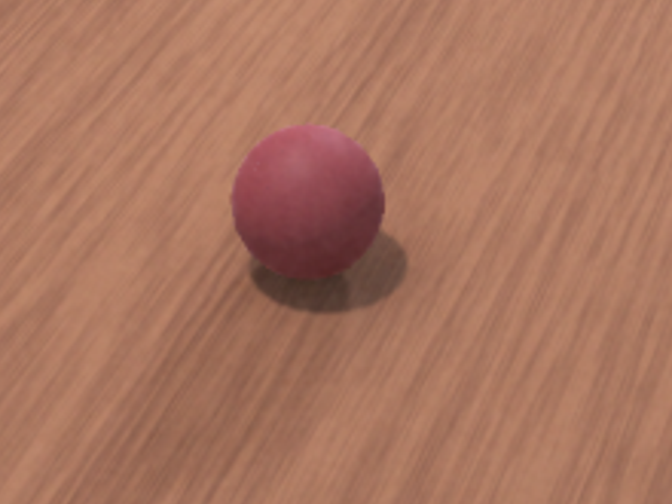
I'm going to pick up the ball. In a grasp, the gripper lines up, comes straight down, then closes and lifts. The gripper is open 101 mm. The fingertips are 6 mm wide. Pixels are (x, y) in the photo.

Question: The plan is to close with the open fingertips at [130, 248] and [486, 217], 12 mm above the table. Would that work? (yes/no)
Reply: yes
